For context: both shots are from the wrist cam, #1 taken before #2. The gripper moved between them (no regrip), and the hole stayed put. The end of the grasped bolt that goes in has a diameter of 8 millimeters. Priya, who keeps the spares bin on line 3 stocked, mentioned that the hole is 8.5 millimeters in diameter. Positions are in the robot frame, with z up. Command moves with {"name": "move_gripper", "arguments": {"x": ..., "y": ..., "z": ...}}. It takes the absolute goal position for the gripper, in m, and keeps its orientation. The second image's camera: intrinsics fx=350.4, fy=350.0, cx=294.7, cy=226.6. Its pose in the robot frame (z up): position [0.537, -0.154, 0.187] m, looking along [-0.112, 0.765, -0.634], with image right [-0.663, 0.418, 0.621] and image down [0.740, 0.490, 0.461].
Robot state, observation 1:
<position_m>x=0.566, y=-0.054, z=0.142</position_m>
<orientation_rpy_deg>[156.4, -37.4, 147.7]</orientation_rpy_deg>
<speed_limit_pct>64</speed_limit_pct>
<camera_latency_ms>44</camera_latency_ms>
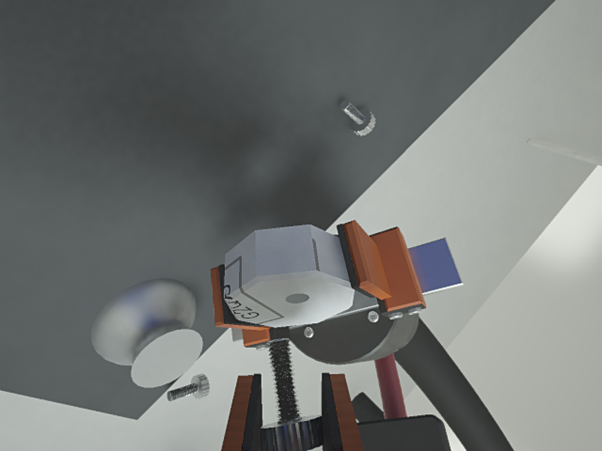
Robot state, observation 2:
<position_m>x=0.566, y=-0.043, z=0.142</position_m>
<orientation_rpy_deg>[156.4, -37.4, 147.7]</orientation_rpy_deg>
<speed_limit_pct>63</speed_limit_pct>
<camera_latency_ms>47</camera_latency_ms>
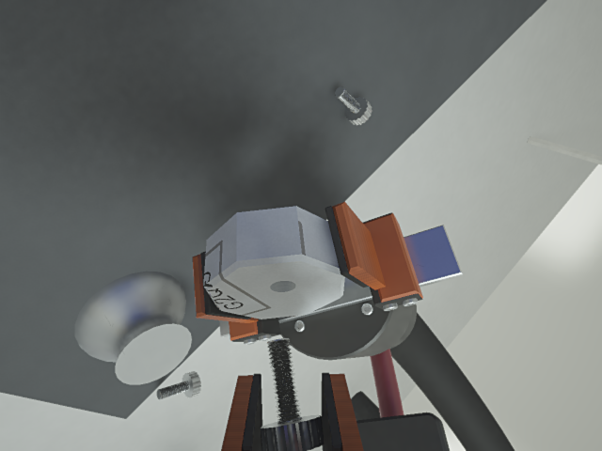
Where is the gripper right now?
x=0.566, y=-0.043, z=0.142
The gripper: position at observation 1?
x=0.566, y=-0.054, z=0.142
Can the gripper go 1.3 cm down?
{"name": "move_gripper", "arguments": {"x": 0.566, "y": -0.043, "z": 0.129}}
